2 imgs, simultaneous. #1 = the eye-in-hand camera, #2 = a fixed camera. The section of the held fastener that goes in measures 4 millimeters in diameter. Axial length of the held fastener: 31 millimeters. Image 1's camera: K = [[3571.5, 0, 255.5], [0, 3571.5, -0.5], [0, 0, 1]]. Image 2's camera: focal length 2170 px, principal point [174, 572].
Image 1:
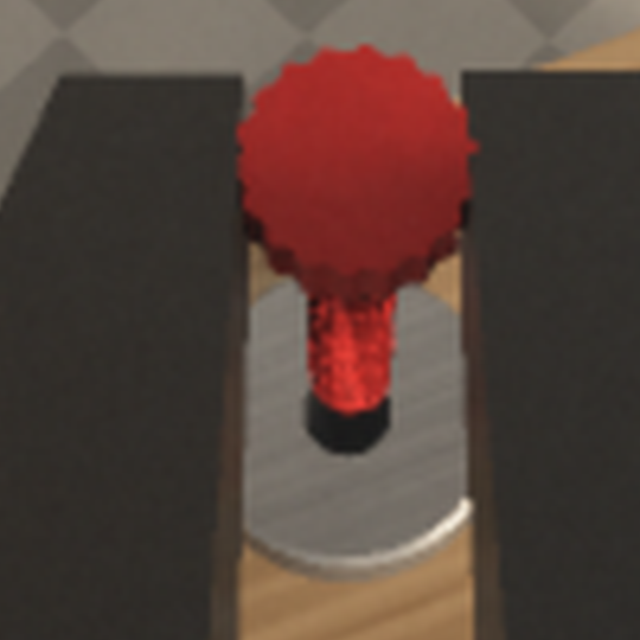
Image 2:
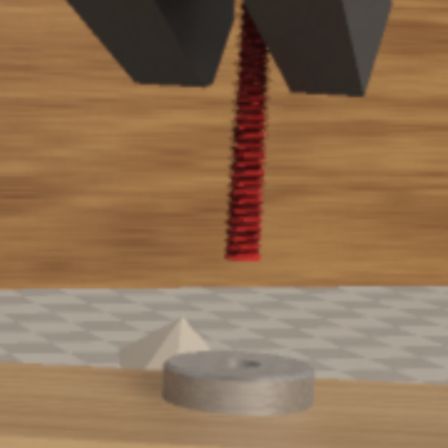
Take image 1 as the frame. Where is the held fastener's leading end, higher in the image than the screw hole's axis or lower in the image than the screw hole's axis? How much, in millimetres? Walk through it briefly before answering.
Lower end at [349, 373], screw hole at [347, 412]
Gap along the axis ≈ 10.8 mm
Pushed straight in, it lands at [347, 431]
Its miss has a component of 19.0 px toward the bottom of the picture
Scale that way ≈ 19.39 px/mm
Offset = 19.0 / 19.39 = 1.0 mm
=> lower, 1.0 mm
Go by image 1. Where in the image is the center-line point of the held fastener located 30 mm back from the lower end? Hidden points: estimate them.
[356, 168]
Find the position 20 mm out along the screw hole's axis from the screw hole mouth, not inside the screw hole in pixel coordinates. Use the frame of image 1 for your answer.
[350, 297]
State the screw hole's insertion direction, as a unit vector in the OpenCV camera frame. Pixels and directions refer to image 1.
[0.02, 0.37, 0.93]
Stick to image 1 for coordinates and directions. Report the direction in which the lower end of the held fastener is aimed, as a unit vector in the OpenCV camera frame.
[0.02, 0.37, 0.93]
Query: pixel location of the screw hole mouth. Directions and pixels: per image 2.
[239, 363]
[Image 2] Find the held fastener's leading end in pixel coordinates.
[242, 259]
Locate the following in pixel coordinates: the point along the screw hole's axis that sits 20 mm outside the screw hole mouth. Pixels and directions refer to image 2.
[250, 166]
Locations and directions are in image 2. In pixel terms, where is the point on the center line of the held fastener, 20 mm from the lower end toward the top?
[253, 55]
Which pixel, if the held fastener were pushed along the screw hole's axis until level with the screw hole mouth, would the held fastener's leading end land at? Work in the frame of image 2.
[236, 365]
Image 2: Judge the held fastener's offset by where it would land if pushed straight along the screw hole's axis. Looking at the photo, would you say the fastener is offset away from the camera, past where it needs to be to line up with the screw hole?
No
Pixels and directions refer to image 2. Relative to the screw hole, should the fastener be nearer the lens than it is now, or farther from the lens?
Farther
